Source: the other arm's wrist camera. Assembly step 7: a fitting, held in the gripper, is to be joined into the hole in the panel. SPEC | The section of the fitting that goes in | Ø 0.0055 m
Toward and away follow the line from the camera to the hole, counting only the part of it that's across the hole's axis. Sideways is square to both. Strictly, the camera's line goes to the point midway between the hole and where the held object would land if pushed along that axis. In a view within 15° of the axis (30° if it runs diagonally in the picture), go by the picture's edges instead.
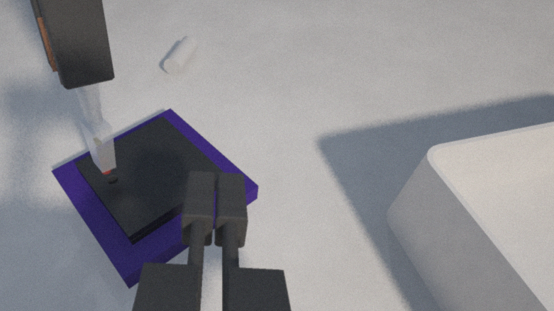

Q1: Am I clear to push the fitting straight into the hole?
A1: Not yet. Swing the fitting's upper end 8.5° left and 6.3° to the near side, pivoting on its leading end. Shift the fitting 1.2 mm right. Then guide it straight in.
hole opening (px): (112, 179)
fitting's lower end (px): (106, 171)
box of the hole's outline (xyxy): [107, 175, 117, 183]
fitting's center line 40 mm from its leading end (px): (91, 106)
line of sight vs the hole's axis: 42.5°
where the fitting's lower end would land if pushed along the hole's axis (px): (110, 180)
